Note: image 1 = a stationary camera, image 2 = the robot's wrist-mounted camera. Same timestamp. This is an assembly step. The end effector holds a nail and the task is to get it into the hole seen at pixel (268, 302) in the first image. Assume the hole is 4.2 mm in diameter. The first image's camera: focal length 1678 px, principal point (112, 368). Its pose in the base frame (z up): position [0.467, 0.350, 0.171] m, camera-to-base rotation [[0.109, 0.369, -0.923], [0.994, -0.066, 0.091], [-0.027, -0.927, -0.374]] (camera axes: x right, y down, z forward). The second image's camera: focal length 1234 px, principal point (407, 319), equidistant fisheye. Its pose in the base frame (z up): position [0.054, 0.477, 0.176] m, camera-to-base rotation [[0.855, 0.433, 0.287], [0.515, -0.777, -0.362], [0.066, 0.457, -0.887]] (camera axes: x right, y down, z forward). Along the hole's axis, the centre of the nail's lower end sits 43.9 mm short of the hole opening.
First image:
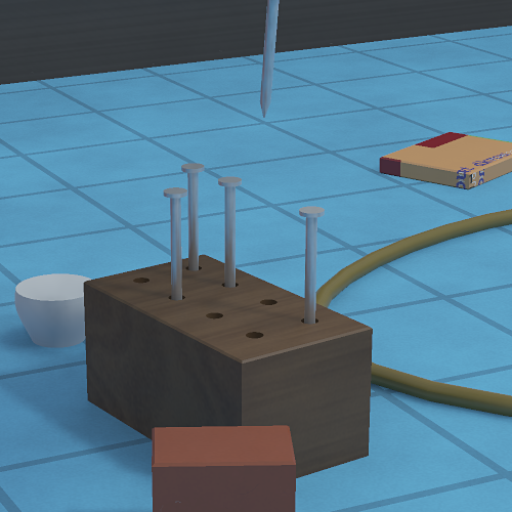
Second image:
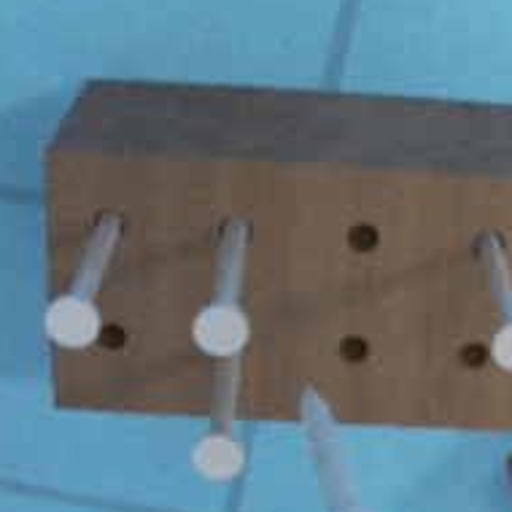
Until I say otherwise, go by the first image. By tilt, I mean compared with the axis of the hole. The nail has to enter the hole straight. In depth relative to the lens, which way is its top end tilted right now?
Toward the lens
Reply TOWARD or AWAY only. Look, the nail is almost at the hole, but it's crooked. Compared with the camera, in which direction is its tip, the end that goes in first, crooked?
AWAY
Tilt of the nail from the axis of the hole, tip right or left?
left
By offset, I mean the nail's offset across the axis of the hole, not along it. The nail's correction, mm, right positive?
1.4 mm
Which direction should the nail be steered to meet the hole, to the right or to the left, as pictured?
It should be steered to the right.
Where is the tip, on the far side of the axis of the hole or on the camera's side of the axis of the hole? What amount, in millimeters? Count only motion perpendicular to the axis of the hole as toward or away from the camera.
7.7 mm to the far side
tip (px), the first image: (264, 117)
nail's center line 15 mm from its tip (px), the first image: (268, 57)
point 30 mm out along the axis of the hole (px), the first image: (269, 182)
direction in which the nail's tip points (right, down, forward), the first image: [-0.03, 0.85, 0.52]
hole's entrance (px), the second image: (363, 238)
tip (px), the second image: (307, 387)
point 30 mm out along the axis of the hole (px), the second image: (372, 352)
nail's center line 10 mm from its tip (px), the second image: (325, 450)
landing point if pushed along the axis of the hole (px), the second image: (309, 209)
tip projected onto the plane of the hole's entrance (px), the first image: (262, 291)
